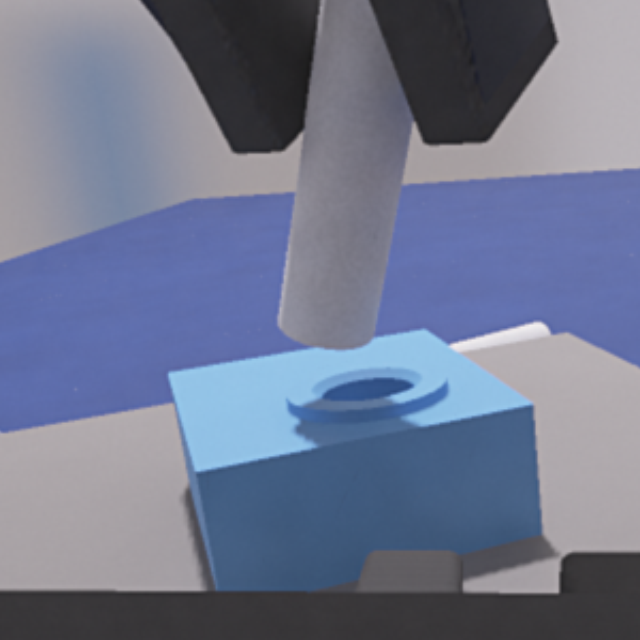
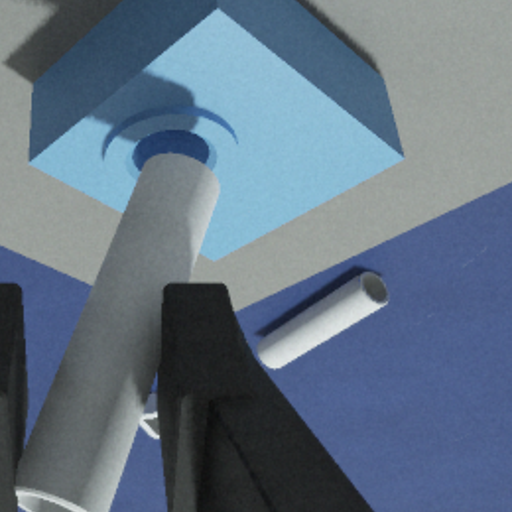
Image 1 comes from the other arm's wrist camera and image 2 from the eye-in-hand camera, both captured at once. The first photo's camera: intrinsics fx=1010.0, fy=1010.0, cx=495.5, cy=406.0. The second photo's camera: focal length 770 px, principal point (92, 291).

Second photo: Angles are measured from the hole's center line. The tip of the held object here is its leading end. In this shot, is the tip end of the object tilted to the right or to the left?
It's tilted to the right.
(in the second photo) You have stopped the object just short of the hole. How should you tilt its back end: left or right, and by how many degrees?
Right, 20°
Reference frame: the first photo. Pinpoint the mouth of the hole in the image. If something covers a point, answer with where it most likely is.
(367, 383)
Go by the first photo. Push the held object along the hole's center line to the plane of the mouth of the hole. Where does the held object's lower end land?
(336, 398)
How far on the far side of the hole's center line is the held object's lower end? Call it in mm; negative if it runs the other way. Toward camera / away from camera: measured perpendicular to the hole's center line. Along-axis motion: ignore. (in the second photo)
-8.1
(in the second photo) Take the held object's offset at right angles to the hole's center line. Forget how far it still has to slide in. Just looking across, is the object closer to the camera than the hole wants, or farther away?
closer
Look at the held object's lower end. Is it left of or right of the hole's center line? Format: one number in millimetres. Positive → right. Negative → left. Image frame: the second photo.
1.5
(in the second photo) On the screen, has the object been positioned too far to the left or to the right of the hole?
It has been positioned too far to the right.
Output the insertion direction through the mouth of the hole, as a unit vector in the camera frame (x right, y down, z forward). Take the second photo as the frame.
[0.00, -0.86, 0.50]
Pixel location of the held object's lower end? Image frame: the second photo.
(180, 181)
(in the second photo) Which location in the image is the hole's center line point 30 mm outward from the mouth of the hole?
(179, 286)
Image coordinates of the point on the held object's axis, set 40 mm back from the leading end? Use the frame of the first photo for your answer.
(366, 76)
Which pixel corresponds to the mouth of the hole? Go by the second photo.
(171, 161)
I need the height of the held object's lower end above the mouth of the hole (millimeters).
11.9 mm
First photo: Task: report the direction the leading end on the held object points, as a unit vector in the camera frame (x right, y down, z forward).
[-0.22, 0.86, 0.46]
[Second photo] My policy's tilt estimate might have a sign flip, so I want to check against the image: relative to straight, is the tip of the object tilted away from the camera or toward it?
The tip is tilted away from the camera.
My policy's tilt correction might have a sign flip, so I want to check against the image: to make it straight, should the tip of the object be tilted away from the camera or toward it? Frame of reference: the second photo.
The tip should be tilted toward the camera.
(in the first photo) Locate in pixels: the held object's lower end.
(326, 328)
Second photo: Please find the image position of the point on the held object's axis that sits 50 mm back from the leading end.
(90, 416)
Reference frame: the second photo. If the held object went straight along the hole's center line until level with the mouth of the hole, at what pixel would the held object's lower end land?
(176, 133)
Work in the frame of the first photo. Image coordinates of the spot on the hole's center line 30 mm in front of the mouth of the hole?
(344, 206)
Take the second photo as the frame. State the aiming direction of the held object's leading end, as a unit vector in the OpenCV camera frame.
[0.34, -0.81, 0.48]
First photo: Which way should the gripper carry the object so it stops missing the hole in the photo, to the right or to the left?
It should carry it to the right.
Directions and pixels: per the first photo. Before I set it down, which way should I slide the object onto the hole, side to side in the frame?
Right
